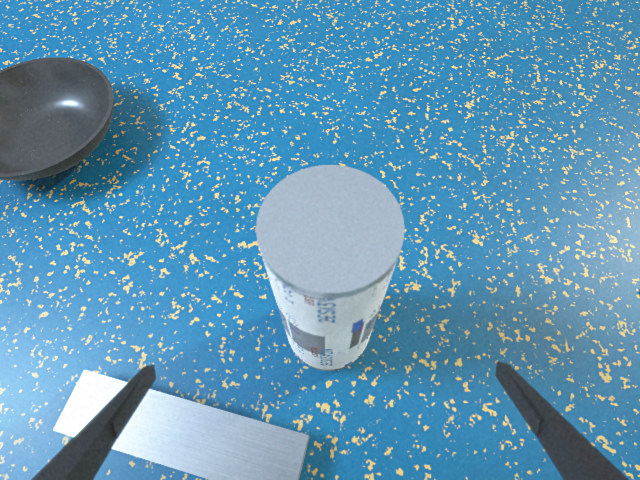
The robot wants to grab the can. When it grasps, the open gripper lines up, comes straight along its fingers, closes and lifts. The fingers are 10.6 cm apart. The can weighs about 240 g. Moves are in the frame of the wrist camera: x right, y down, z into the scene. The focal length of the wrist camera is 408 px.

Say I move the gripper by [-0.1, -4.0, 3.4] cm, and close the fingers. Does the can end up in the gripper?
Yes
